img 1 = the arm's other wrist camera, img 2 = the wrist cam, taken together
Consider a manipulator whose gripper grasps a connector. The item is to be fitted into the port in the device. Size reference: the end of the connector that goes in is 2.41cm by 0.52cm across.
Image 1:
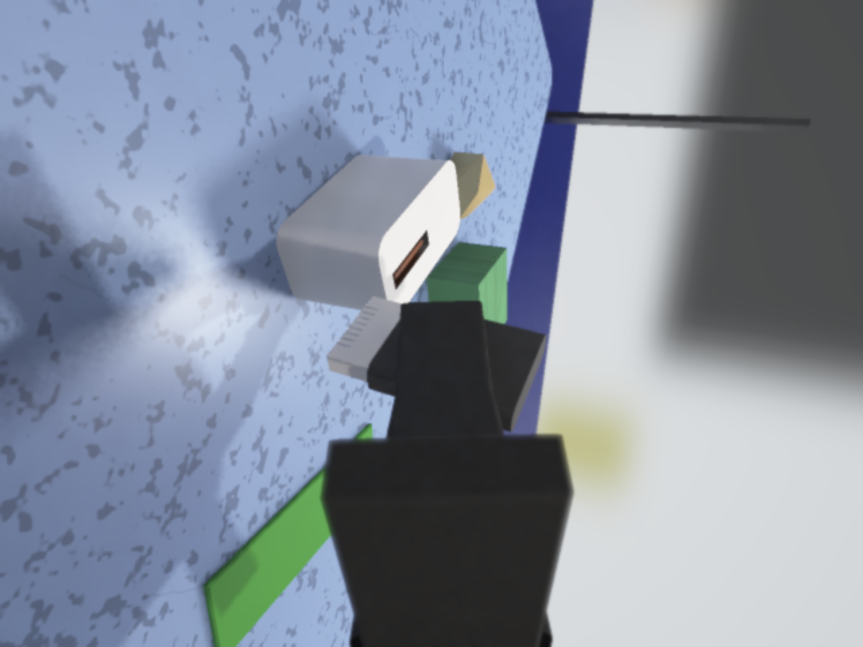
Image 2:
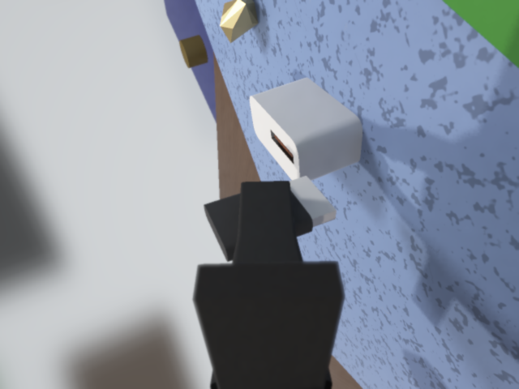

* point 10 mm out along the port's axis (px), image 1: (443,262)
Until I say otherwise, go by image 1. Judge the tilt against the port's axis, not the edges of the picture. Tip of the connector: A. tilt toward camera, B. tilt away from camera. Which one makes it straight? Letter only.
B
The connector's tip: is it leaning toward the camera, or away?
toward
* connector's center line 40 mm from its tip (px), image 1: (504,373)
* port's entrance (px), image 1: (411,258)
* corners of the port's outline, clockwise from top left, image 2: (270,128), (293,155), (294,165), (271,138)
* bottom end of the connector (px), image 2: (320,196)
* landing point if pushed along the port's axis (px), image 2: (321,196)
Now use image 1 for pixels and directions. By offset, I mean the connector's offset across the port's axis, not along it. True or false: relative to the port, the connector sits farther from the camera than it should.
False
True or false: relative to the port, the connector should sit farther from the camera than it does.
True
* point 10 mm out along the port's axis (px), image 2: (262,153)
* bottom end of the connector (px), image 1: (351,331)
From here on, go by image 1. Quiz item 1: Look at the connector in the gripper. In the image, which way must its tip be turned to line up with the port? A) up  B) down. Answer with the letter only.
B
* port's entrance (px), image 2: (281,146)
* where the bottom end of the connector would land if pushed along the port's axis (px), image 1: (350,331)
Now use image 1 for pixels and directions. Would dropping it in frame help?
No
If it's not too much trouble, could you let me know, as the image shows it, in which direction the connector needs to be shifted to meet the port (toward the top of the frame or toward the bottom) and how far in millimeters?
Toward the top of the frame, 22 mm
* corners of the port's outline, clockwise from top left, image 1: (427,228), (429,244), (395,291), (392,274)
